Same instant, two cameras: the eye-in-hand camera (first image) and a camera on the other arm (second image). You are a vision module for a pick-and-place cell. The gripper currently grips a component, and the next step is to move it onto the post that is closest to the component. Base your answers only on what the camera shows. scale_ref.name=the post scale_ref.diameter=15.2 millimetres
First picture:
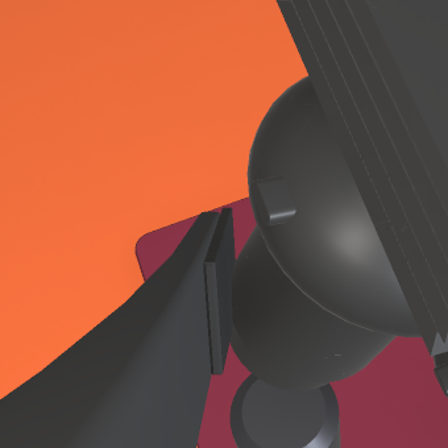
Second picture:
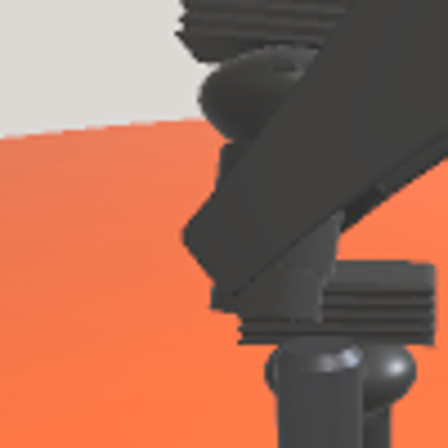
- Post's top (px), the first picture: (283, 410)
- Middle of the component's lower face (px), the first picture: (291, 324)
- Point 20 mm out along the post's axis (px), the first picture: (272, 357)
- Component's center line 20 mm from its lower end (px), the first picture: (339, 262)
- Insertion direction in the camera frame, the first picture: [0.02, 0.56, 0.83]
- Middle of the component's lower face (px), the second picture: (263, 317)
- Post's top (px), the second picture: (317, 345)
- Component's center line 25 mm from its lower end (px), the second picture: (282, 175)
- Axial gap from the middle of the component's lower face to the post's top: 3.4 mm
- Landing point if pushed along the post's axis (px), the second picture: (264, 335)
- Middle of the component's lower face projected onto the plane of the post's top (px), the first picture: (292, 333)

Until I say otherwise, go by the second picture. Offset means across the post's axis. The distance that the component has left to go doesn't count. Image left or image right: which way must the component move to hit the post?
Image right

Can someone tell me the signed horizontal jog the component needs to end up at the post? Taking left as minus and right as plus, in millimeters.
+9.0 mm

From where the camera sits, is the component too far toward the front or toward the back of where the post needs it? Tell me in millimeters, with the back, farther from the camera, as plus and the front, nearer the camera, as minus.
+6.4 mm

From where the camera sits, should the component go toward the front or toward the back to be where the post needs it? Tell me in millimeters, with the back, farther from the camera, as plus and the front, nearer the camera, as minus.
-6.4 mm

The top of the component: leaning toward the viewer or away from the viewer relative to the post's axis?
Away

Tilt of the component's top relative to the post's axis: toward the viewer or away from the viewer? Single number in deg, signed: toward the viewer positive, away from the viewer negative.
-18.5

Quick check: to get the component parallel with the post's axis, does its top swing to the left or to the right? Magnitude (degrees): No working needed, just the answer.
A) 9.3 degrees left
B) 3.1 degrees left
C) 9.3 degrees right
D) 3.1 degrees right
A

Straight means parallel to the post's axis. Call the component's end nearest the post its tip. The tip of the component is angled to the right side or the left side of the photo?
It is angled to the left side.
